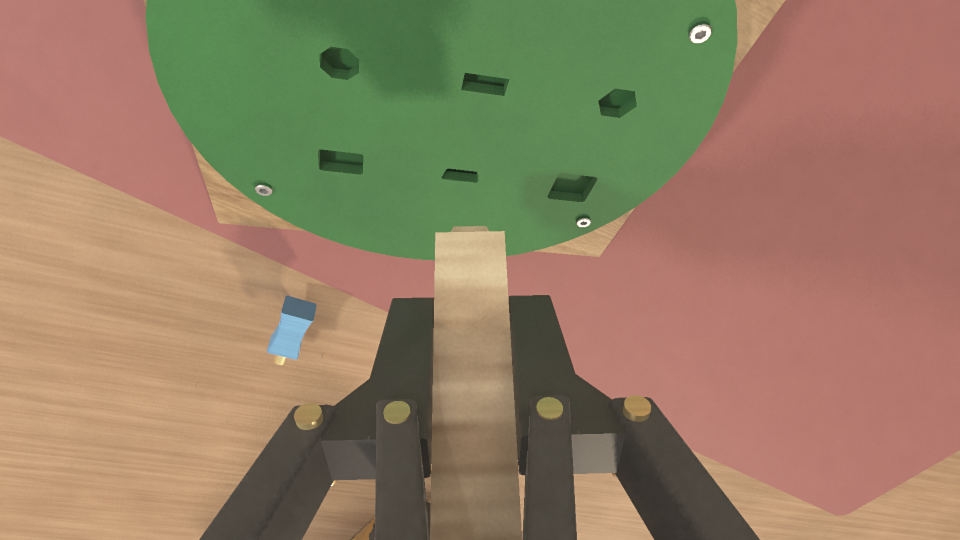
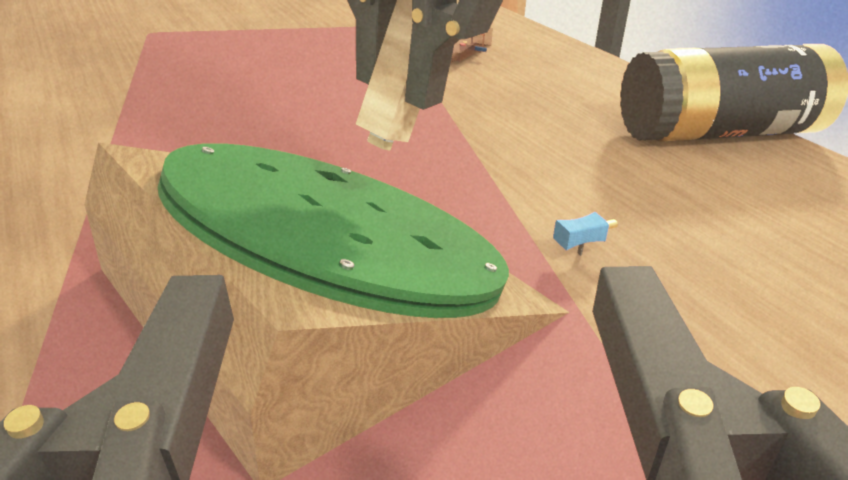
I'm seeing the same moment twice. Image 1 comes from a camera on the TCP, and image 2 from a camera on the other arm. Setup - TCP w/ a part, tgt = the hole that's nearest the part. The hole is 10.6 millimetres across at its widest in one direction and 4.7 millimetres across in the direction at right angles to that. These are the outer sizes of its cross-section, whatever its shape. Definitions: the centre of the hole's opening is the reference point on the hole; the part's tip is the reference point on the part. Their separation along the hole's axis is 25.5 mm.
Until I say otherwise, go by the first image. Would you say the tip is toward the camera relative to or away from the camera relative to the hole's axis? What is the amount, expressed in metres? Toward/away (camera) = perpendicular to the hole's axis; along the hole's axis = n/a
0.0094 m toward
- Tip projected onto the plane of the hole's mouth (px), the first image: (468, 153)
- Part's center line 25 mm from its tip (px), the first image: (471, 323)
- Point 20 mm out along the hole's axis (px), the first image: (461, 234)
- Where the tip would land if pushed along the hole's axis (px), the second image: (357, 204)
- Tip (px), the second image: (377, 145)
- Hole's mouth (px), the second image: (375, 206)
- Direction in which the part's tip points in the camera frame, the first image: [-0.03, -0.86, 0.50]
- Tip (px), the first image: (470, 231)
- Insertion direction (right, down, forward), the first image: [-0.03, -0.86, 0.50]
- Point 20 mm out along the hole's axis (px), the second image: (391, 161)
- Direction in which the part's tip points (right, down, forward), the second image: [-0.34, 0.90, 0.28]
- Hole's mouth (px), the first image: (460, 175)
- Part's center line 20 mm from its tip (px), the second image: (394, 97)
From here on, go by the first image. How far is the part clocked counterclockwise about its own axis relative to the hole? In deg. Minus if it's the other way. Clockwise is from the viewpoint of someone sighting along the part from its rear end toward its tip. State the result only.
11.2
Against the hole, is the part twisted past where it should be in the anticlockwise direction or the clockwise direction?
anticlockwise
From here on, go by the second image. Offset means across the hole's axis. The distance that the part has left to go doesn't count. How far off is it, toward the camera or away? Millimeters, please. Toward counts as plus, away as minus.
+6.2 mm
